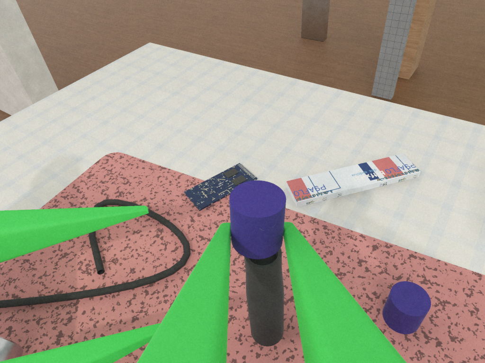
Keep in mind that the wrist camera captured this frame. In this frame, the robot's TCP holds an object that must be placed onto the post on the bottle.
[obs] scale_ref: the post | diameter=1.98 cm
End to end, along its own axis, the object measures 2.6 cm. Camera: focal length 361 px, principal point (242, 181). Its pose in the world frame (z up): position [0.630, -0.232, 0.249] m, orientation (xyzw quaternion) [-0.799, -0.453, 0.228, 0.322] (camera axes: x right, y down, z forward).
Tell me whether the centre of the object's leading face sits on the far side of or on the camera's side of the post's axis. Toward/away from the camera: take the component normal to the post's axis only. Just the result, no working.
Camera's side
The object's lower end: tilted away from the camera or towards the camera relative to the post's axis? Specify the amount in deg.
Towards, 5 degrees
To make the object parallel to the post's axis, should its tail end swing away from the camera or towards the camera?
Towards
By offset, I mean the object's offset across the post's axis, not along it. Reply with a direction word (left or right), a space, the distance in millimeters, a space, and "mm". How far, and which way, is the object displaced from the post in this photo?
left 2.5 mm
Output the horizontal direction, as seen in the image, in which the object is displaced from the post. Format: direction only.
left
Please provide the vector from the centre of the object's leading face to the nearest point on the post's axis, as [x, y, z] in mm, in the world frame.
[-2.9, 4.3, 0.0]
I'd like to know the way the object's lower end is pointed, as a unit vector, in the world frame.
[0.05, -0.10, -0.99]
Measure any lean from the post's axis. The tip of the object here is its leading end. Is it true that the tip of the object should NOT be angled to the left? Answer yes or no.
yes
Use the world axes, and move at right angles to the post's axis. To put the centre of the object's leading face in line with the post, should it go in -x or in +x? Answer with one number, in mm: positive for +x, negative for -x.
-2.9
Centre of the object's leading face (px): (256, 239)
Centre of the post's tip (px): (262, 251)
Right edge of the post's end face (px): (281, 250)
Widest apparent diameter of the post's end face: 38 px
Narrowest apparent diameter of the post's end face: 31 px
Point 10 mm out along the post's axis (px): (262, 240)
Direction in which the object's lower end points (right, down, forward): [0.01, 0.78, 0.62]
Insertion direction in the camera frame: [0.07, 0.72, 0.69]
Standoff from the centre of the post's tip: 17.1 mm
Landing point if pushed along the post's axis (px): (258, 259)
